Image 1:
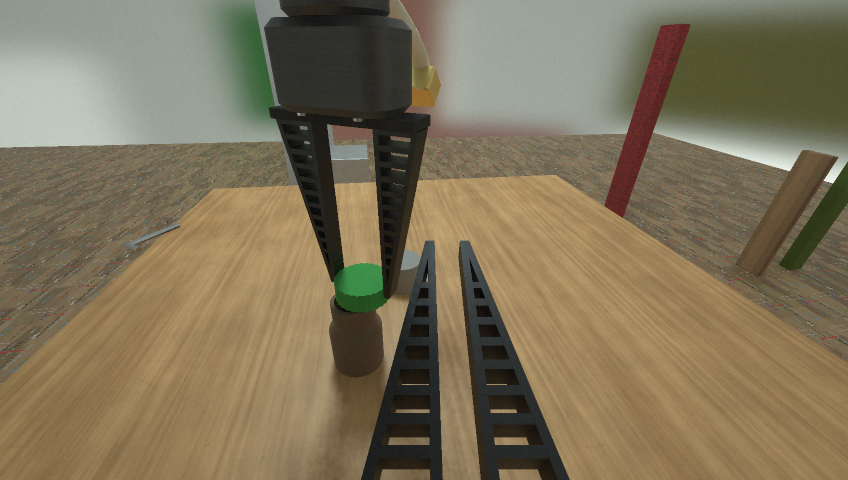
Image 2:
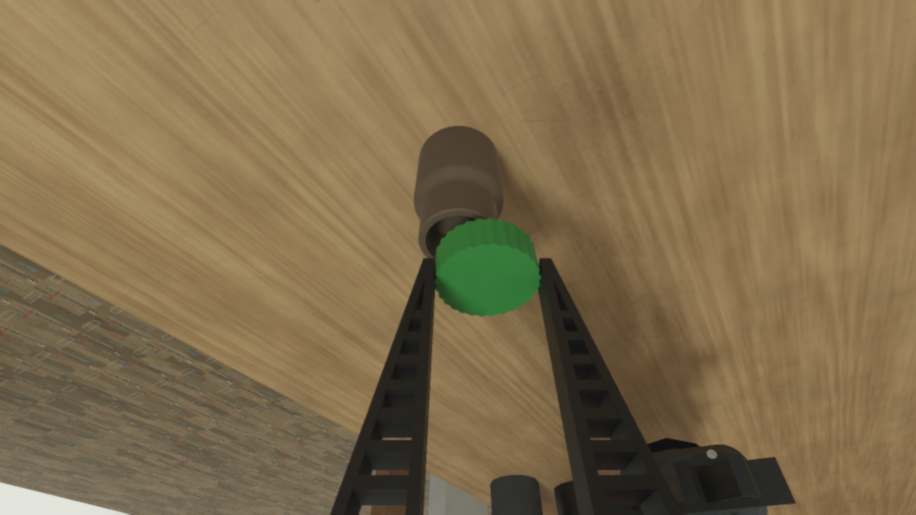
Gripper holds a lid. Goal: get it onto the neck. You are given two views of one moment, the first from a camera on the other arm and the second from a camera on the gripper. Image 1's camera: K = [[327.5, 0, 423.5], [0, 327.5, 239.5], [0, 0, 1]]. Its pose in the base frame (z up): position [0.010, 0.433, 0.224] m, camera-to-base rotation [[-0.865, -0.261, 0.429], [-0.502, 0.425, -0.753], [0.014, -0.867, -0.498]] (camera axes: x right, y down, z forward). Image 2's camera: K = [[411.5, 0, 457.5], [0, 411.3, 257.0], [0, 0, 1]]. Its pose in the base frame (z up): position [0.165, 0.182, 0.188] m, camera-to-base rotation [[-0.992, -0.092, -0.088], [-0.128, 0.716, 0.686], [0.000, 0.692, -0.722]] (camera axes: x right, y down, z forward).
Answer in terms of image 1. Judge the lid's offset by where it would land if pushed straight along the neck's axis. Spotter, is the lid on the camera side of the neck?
Yes

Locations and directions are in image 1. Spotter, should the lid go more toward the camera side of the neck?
No

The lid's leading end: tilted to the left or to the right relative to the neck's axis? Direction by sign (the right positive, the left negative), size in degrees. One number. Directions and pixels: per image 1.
-1
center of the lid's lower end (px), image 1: (363, 294)
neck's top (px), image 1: (352, 299)
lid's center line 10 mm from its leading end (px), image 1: (362, 283)
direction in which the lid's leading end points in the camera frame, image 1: [-0.03, 0.87, 0.50]
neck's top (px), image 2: (458, 242)
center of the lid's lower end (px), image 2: (485, 257)
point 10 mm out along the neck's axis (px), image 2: (458, 258)
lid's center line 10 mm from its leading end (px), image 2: (486, 275)
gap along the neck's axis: 9.1 mm
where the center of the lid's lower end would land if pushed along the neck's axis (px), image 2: (484, 242)
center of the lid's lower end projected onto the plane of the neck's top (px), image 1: (364, 303)

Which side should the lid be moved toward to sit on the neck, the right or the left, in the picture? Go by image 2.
left
